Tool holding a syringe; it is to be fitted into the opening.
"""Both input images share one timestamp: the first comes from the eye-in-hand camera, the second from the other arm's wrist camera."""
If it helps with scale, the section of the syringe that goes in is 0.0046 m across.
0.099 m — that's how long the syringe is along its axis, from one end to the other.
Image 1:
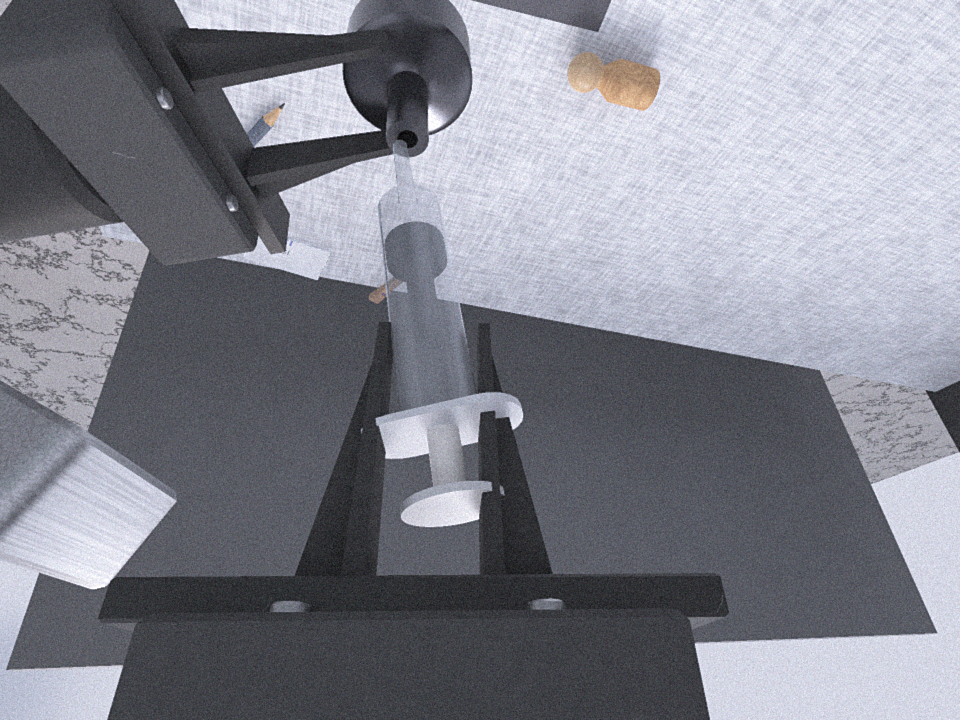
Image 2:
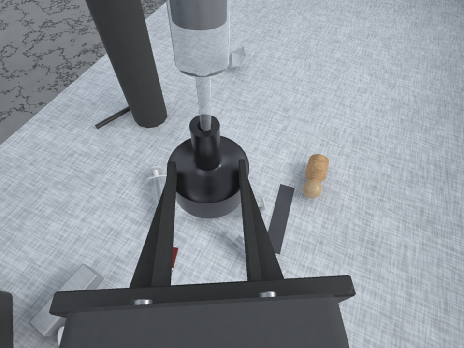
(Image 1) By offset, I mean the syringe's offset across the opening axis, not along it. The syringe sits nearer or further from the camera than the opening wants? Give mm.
Further, 1 mm.
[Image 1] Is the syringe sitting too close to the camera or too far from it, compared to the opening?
Too far
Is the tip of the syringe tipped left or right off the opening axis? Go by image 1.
Left
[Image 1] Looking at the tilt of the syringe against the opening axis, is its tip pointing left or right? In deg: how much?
Left, 6°
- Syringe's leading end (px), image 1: (399, 146)
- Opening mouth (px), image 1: (407, 139)
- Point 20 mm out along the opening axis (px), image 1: (406, 190)
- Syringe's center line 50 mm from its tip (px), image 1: (421, 289)
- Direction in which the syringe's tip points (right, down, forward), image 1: [-0.17, -0.84, 0.52]
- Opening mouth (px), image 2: (204, 125)
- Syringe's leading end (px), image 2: (205, 127)
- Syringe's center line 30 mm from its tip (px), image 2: (200, 42)
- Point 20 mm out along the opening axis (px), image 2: (200, 80)
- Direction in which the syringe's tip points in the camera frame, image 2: [-0.03, 0.60, 0.80]
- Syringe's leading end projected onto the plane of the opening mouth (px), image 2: (206, 129)
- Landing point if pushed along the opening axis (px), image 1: (399, 142)
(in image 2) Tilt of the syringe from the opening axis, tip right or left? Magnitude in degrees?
Left, 1°
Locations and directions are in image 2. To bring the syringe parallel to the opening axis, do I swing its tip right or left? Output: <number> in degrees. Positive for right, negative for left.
1
